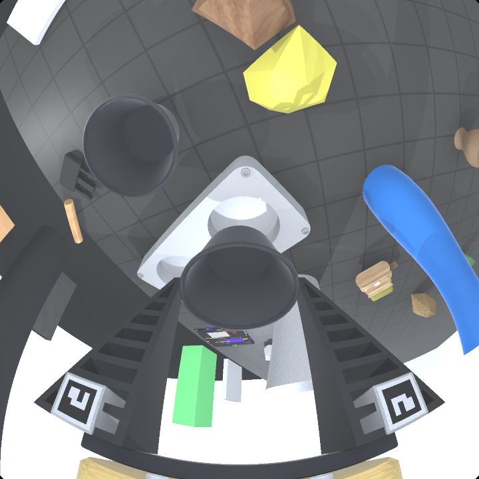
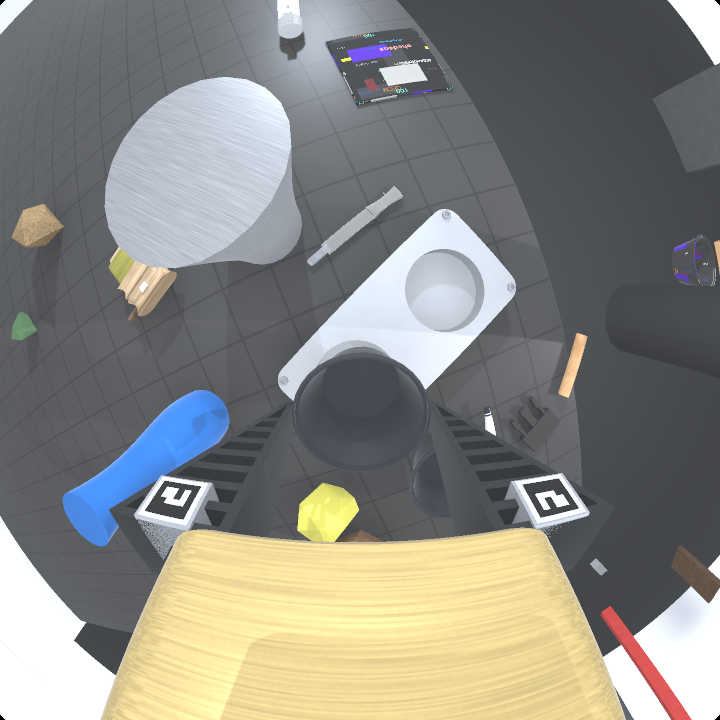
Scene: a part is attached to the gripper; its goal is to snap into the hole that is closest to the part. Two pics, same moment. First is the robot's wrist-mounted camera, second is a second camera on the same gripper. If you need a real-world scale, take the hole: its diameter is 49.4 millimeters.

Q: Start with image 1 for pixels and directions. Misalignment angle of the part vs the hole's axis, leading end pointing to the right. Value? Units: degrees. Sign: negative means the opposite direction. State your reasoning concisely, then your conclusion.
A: Leading end at (239, 255)
30 mm back along its center line: (239, 289)
If it were straight, that would be at (237, 297)
The difference has a component of 1.4 px to the right
At about 1.97 px/mm, that's 1.4 / 1.97 = 0.7 mm
Its back end leans asin(0.7 / 30) = 1° that way, so its leading end points to the left
Answer: -1

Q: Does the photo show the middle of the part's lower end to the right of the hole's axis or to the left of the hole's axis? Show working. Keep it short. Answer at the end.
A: Leading end at (239, 255), hole at (243, 228)
Gap along the axis ≈ 22.0 mm
Pushed straight in, it lands at (240, 232)
Its miss has a component of 3.3 px to the left
Scale that way ≈ 1.46 px/mm
Offset = 3.3 / 1.46 = 2.3 mm
Answer: Left

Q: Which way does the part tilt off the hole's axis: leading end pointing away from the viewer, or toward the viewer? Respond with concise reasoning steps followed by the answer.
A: Leading end at (239, 255)
30 mm back along its center line: (239, 289)
If it were straight, that would be at (237, 297)
The difference has a component of 6.3 px toward the viewer
At about 1.09 px/mm, that's 6.3 / 1.09 = 5.8 mm
Its back end leans asin(5.8 / 30) = 11° that way, so its leading end points away from the viewer
Answer: Away

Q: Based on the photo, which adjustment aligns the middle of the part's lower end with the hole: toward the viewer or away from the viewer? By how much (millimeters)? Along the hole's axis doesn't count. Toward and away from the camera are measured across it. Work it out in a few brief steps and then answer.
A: Image 1: leading end at (239, 255), hole at (243, 228)
Image 2: leading end at (361, 384), hole at (356, 381)
Let g be the gap along the axis, d the offset away from image 1's camera, and s the offset to the right in image 1
s ≈ -2.3 mm
In image 1 it looks 16.9 mm out along the axis: 0.62 g + 0.79 d + 0.01 s = 16.9
In image 2 it looks 1.4 mm out along the axis: 0.25 g - 0.97 d - 0.05 s = 1.4
Solving: g = 21.8 mm, d = 4.3 mm
Answer: Toward, 4.3 mm
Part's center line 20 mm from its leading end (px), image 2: (361, 403)
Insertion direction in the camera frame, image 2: [-0.02, -0.18, 0.98]
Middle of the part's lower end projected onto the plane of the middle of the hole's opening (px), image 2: (360, 375)

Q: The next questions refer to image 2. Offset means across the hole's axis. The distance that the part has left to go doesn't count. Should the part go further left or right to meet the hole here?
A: left

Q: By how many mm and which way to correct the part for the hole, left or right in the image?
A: 2.3 mm left
